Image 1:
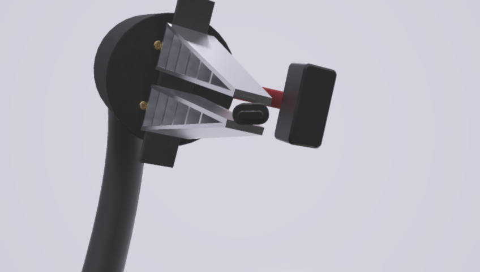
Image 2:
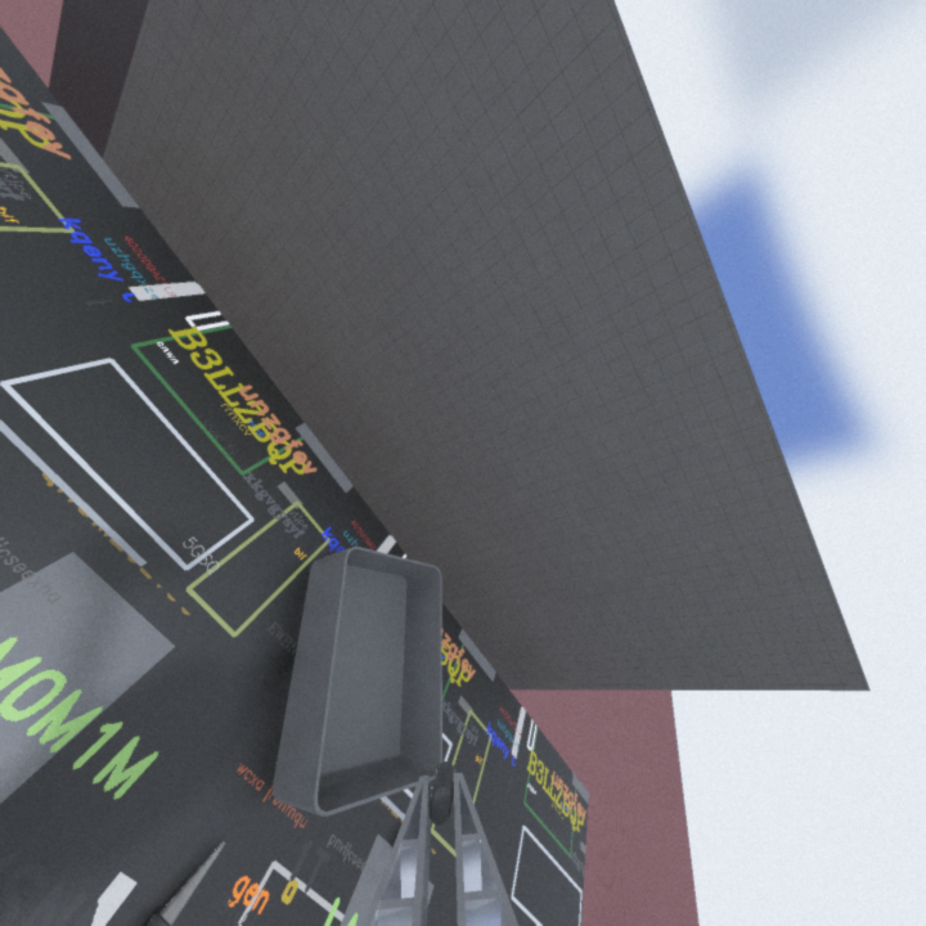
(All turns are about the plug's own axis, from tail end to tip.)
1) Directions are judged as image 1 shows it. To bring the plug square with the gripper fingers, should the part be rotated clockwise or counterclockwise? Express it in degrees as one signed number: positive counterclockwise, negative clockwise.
-16

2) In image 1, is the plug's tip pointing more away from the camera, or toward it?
toward
